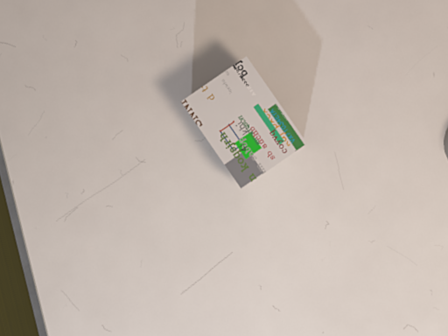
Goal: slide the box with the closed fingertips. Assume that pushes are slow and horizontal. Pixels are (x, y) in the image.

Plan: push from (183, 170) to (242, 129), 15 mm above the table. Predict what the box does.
It slides along with almost no turn.
